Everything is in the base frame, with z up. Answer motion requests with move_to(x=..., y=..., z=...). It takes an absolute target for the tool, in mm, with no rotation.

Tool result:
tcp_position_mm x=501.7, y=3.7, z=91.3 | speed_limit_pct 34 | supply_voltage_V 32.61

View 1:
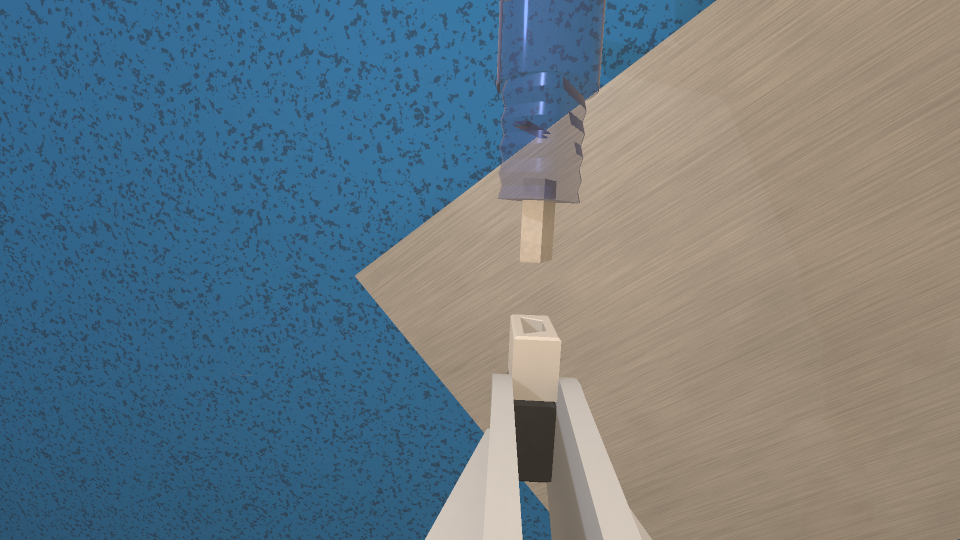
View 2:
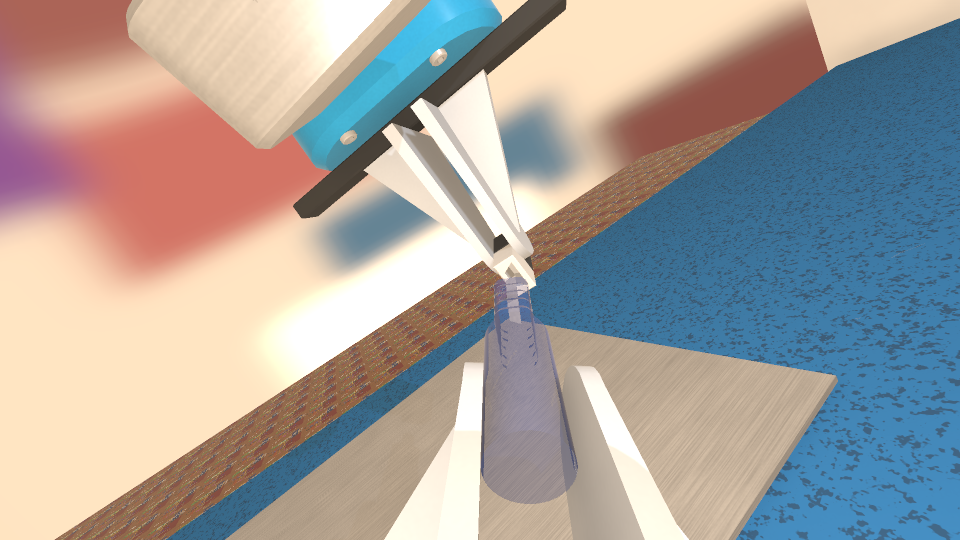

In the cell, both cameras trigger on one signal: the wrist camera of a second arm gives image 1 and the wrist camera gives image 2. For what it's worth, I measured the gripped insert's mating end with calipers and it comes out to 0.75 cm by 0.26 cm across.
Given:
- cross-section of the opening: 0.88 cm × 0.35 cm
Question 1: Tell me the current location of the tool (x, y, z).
x=501.7, y=3.7, z=91.3
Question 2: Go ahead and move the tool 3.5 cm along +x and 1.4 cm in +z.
move_to(x=536.7, y=3.7, z=105.3)
